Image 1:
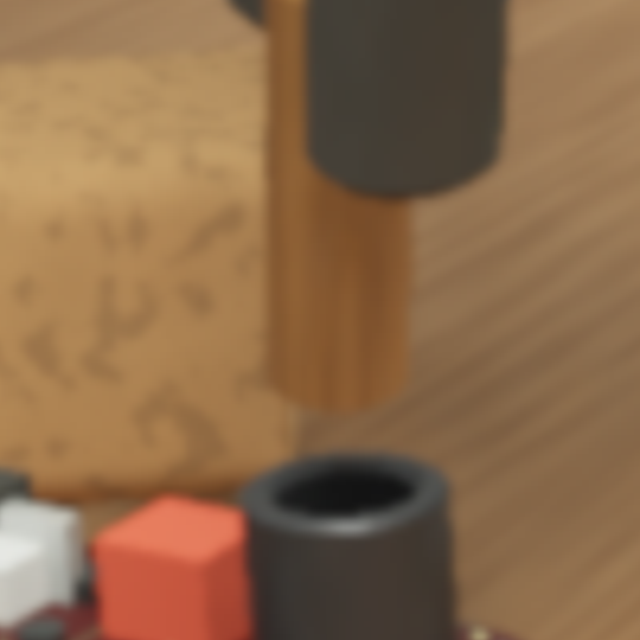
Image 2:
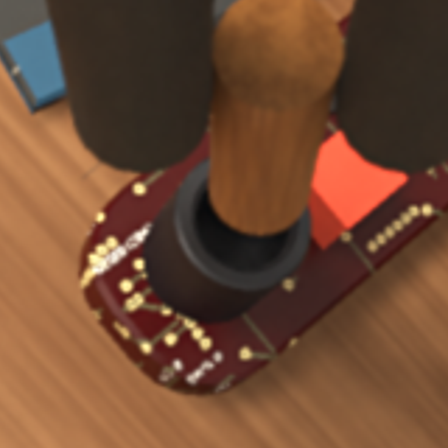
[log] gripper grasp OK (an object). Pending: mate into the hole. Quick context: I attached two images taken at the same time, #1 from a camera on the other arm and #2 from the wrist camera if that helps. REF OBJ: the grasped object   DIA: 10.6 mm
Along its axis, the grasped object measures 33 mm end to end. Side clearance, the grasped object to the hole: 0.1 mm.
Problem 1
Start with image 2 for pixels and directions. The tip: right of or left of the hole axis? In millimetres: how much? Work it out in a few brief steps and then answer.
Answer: Tip at (259, 185), hole at (245, 218)
Gap along the axis ≈ 9.8 mm
Pushed straight in, it lands at (233, 214)
Its miss has a component of 12.5 px left
Scale that way ≈ 8.69 px/mm
Offset = 12.5 / 8.69 = 1.4 mm
Answer: left, 1.4 mm
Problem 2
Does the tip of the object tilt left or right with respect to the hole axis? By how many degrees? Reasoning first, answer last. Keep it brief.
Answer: Tip at (259, 185)
30 mm back along its center line: (275, 65)
If it were straight, that would be at (368, 67)
The difference has a component of 88.8 px left
At about 11.33 px/mm, that's 88.8 / 11.33 = 7.8 mm
Its tail end leans asin(7.8 / 30) = 15° that way, so its tip points right
Answer: right, 15°
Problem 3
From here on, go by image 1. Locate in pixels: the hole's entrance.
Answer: (344, 487)
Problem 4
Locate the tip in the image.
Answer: (336, 371)
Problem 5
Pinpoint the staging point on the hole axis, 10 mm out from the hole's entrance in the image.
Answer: (336, 362)
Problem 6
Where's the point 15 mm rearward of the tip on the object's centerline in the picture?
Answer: (339, 197)
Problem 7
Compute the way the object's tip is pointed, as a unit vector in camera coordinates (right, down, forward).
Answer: [0.01, 0.82, 0.57]
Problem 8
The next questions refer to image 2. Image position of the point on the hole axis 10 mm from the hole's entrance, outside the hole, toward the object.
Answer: (273, 188)
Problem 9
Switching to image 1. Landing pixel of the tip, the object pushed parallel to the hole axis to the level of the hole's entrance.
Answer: (345, 494)
